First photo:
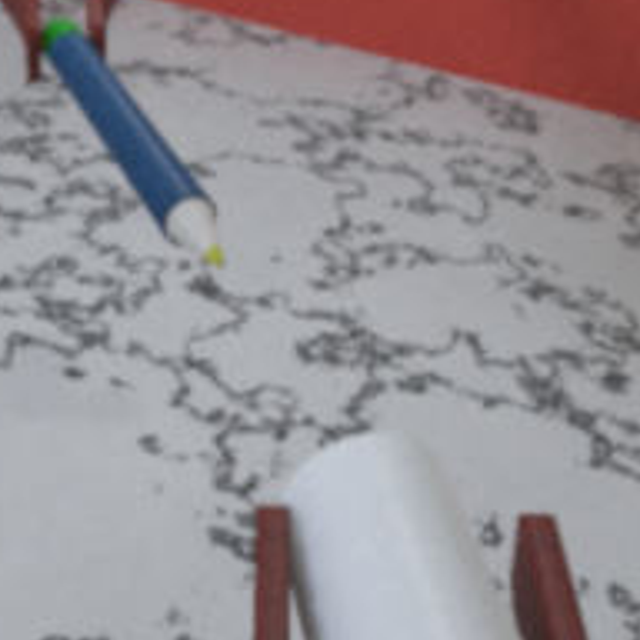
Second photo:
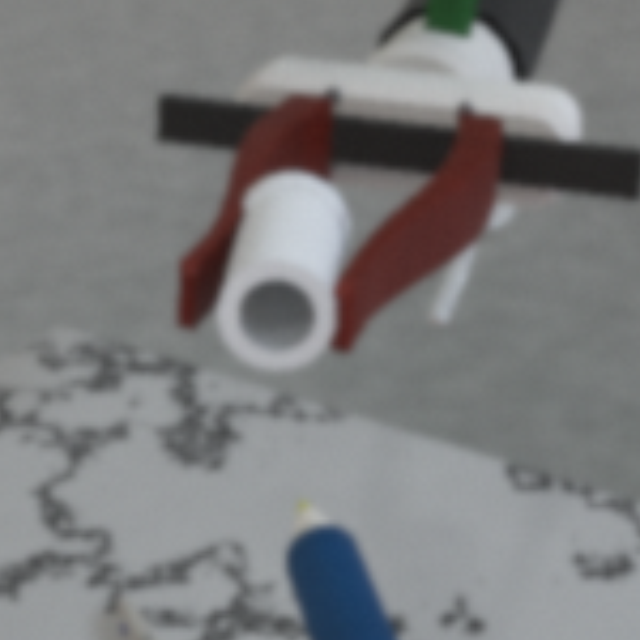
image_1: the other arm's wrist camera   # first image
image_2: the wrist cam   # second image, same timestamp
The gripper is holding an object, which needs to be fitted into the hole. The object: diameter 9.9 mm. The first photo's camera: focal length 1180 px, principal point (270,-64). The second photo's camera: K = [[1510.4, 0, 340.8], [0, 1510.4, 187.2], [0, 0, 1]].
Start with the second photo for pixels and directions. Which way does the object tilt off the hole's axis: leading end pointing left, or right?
left

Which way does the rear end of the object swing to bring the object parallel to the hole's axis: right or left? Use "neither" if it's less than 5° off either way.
left

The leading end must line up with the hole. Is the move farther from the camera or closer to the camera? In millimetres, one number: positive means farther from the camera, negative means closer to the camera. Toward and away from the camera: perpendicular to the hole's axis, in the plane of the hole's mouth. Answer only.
-5

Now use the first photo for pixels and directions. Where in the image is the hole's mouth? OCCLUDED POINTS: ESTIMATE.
(363,505)

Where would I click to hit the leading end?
(221,265)

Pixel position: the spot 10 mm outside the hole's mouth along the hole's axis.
(341,443)

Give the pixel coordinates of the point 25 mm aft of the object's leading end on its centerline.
(167,189)

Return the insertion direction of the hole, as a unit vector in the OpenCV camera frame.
[0.19, 0.32, -0.93]

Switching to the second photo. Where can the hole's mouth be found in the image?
(276,315)

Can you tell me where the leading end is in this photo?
(301,504)

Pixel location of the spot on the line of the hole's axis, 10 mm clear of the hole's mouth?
(272,338)

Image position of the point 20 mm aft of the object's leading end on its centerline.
(331,582)

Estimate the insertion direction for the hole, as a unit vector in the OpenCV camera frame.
[0.02, -0.29, 0.96]

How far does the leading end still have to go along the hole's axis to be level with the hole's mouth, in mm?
56 mm

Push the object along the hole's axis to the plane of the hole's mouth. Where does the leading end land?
(317,346)

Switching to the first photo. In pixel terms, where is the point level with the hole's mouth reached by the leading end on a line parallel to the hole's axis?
(298,549)
